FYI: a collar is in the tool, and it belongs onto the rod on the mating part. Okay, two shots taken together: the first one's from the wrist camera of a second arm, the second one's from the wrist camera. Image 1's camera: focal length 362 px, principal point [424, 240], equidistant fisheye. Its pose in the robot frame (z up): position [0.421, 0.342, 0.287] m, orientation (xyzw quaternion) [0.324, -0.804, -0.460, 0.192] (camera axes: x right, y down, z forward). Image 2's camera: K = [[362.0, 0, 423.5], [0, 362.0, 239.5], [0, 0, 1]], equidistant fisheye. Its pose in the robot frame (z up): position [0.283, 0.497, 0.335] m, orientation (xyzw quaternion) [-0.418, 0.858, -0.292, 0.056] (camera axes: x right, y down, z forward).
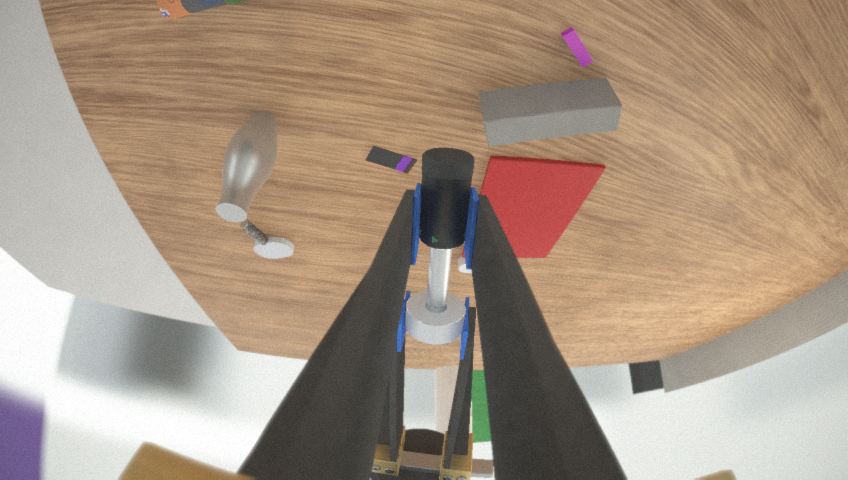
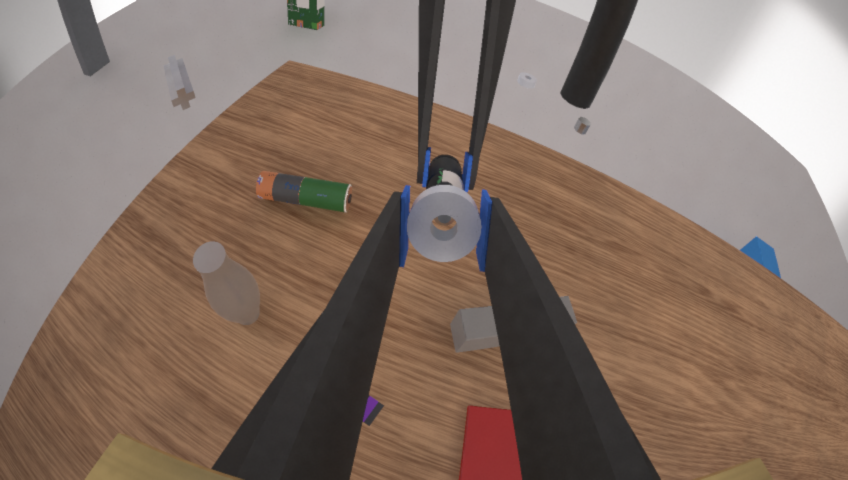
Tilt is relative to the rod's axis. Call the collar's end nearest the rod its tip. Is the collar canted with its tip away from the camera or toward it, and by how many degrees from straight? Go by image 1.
Tip away from the camera, 5°
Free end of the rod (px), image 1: [436, 304]
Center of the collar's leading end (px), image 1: [436, 306]
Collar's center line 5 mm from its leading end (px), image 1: [434, 316]
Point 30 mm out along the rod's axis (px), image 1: [431, 354]
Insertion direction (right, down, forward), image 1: [0.05, -0.86, -0.52]
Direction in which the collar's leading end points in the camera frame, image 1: [0.07, -0.89, -0.45]
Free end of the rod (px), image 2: [444, 217]
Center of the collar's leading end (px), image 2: [444, 218]
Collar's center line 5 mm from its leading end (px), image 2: [444, 223]
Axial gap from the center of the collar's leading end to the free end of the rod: 1.0 mm
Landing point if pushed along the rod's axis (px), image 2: [444, 217]
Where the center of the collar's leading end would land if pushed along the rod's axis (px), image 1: [436, 304]
